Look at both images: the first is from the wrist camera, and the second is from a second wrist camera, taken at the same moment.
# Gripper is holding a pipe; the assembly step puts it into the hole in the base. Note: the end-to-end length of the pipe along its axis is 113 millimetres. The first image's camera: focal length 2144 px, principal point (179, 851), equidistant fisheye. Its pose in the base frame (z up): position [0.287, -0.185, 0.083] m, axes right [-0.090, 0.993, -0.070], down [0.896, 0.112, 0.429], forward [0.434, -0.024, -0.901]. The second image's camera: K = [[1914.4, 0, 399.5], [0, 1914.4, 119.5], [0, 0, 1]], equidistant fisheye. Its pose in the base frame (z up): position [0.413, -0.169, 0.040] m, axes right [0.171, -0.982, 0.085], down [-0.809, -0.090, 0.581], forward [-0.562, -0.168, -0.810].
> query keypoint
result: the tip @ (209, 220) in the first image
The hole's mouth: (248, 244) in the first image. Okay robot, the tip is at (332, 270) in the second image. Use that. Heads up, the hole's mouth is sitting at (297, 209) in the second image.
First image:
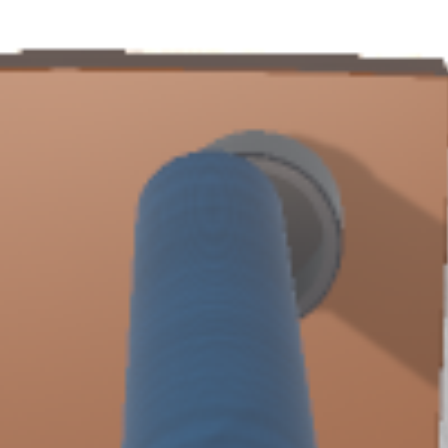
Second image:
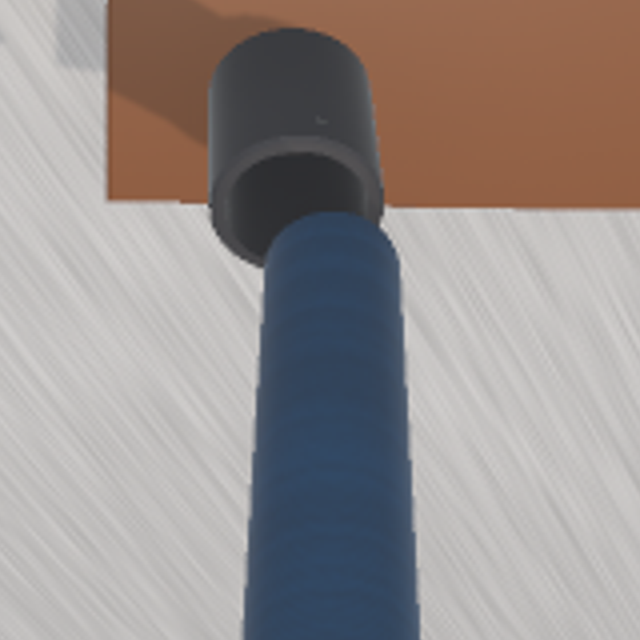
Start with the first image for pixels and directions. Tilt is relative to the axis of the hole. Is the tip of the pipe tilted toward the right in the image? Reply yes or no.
no
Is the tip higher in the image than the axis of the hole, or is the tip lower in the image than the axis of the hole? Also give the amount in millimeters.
higher, 2.7 mm
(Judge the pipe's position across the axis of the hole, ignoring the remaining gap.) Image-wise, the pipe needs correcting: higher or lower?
Lower
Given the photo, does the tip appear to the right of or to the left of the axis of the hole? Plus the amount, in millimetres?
left, 2.9 mm
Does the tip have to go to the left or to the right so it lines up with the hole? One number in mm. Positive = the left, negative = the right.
-2.9
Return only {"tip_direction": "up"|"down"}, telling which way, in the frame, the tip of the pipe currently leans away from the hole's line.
{"tip_direction": "up"}
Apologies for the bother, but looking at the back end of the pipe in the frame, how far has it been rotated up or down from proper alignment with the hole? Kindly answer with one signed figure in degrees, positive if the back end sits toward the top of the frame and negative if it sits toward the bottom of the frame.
-8.8°
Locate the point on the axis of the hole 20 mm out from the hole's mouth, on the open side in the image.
(237, 290)
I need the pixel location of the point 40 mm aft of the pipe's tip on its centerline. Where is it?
(217, 419)
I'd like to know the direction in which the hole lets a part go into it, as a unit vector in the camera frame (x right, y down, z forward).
[0.07, -0.43, 0.90]
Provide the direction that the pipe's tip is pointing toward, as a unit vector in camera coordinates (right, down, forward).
[0.00, -0.56, 0.83]
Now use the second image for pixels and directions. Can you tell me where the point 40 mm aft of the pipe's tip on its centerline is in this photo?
(331, 583)
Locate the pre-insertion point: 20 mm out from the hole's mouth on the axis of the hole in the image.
(308, 371)
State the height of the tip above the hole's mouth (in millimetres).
4.8 mm
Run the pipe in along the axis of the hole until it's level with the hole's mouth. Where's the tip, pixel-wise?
(329, 234)
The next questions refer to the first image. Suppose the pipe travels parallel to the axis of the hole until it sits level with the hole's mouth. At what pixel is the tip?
(212, 211)
